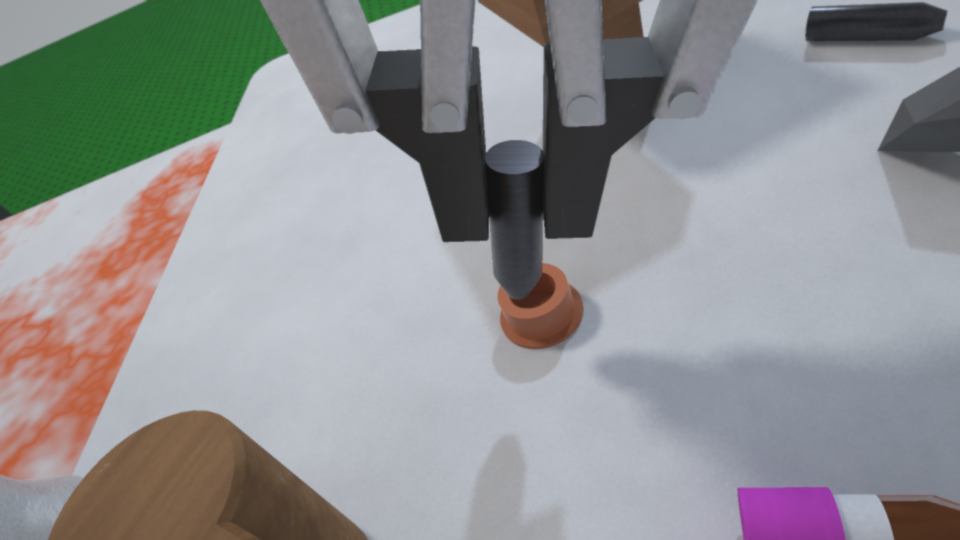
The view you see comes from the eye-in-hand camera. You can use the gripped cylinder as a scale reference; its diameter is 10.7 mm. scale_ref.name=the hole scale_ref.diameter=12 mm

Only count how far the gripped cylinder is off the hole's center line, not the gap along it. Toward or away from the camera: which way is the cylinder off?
Toward the camera
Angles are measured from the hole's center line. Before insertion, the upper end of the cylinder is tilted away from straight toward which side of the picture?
Right
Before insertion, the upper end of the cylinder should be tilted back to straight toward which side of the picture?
Left
